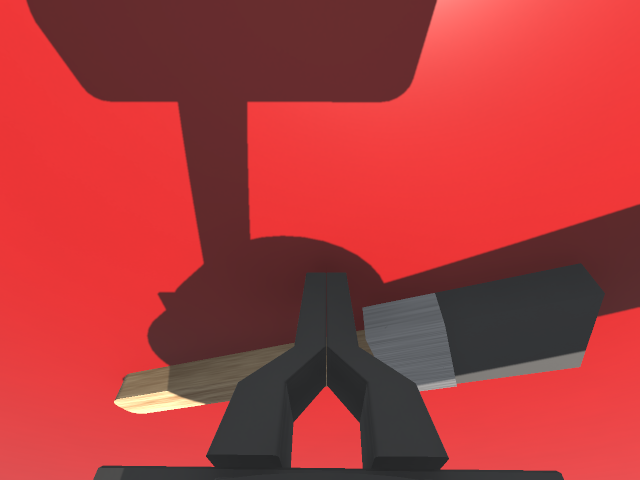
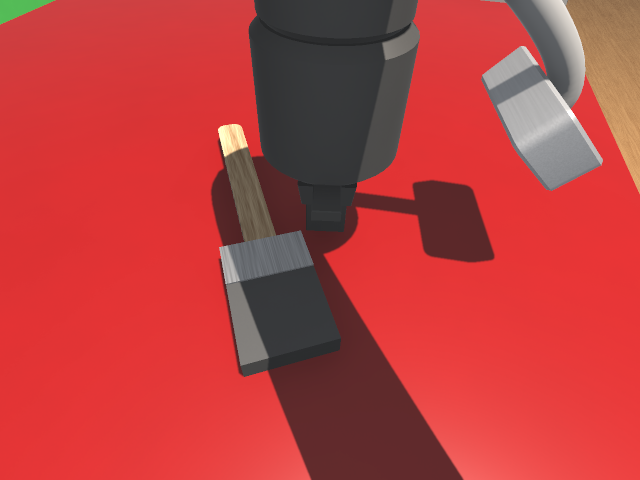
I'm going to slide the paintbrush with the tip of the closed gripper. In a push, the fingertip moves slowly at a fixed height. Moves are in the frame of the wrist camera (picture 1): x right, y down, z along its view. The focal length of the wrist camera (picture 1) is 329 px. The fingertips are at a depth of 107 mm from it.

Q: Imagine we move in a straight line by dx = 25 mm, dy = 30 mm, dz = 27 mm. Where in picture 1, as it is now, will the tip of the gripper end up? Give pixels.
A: [386, 358]

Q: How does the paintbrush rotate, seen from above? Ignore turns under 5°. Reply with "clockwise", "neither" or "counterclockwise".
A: clockwise

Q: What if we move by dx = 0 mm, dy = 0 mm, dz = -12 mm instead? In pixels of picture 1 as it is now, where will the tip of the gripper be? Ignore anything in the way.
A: [327, 303]
